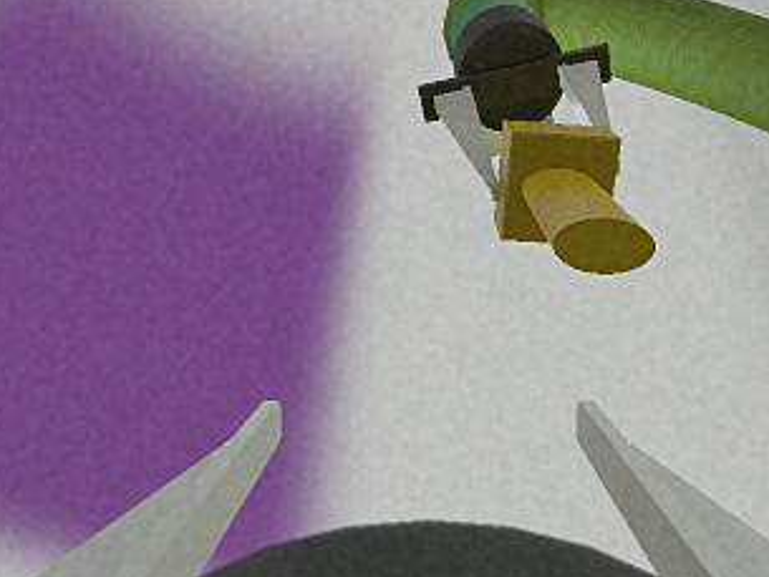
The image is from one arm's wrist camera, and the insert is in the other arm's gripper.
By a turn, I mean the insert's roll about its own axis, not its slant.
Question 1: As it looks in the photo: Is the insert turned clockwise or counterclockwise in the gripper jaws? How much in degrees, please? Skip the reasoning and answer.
Clockwise, 15.8°
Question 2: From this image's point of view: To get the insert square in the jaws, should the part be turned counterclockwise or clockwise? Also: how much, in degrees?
Counterclockwise, 15.8°
